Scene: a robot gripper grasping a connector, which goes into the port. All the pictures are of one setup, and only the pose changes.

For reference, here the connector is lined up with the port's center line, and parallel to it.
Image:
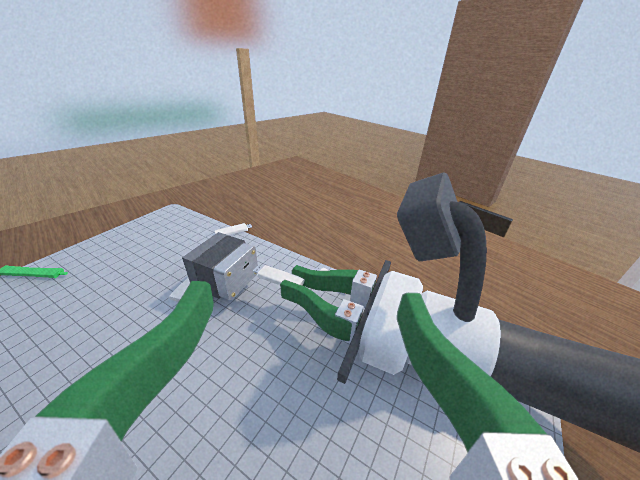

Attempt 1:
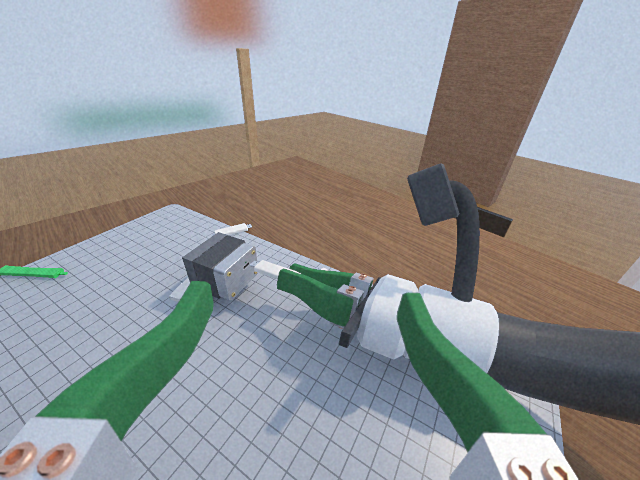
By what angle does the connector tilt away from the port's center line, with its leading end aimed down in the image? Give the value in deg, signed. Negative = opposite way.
0

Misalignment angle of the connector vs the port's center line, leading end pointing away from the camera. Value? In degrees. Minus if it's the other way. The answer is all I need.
0
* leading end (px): [252, 263]
